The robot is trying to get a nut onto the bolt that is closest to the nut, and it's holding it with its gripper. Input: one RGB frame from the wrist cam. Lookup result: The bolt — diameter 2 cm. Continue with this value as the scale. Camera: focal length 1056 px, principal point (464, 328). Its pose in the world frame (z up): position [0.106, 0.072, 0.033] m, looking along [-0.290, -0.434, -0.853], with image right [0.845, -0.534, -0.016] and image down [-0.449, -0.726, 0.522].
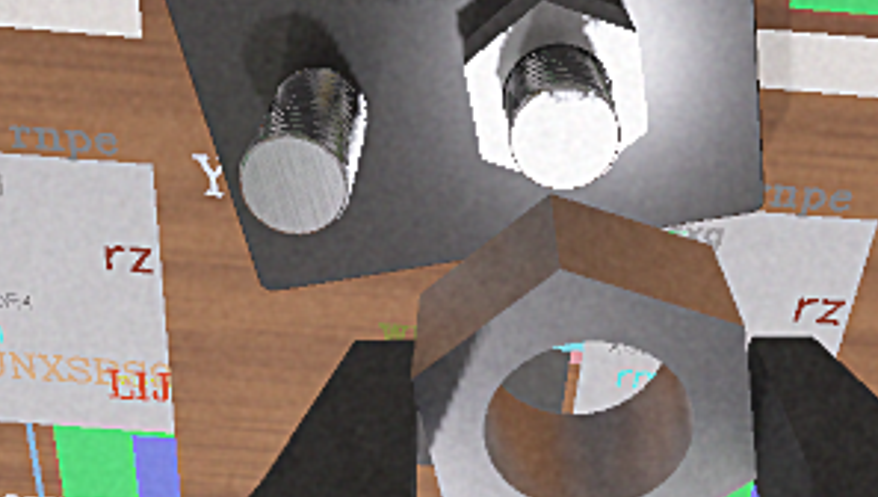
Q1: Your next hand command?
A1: Move the nut 2.8 mm right and 3.7 mm to the far side. Then push it straight on.

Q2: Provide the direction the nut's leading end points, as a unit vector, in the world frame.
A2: [0.00, 0.00, -1.00]

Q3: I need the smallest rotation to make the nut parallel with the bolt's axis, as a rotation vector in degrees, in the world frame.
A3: [0, 0, 0]

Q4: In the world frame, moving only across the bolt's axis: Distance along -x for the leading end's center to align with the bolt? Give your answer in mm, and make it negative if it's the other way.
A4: -1.3
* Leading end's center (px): (575, 339)
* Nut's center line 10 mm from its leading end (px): (582, 390)
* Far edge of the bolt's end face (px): (572, 187)
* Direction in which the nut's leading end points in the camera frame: [0.02, -0.52, 0.85]
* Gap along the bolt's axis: 69.5 mm
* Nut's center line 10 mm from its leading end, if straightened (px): (582, 390)
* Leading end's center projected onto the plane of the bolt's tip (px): (545, 121)
